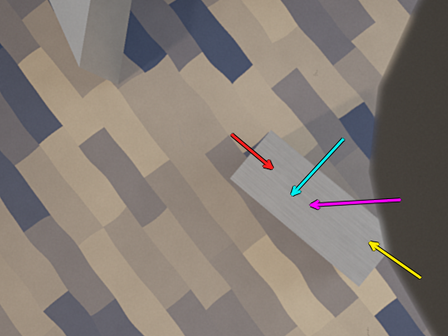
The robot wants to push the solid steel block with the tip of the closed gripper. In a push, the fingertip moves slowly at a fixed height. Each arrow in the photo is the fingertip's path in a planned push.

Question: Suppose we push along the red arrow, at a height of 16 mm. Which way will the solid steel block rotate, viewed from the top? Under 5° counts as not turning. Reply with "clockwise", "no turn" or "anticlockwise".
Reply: no turn
